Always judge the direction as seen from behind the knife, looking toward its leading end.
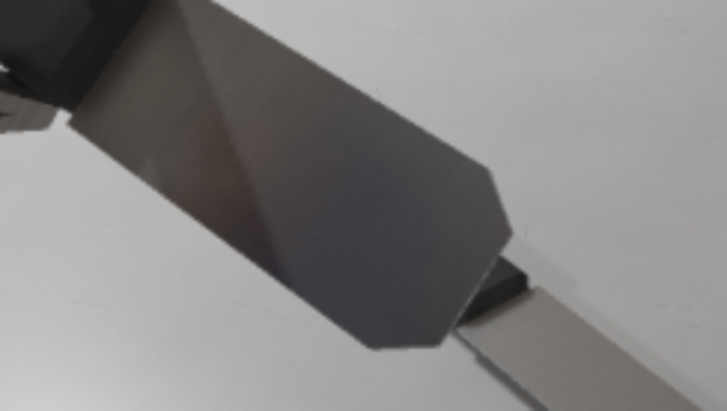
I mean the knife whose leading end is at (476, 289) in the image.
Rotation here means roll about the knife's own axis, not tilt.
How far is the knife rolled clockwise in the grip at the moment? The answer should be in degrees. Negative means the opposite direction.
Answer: -8

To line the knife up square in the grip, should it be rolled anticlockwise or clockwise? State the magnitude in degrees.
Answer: Clockwise, 8 deg

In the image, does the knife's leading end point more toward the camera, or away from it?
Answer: Toward
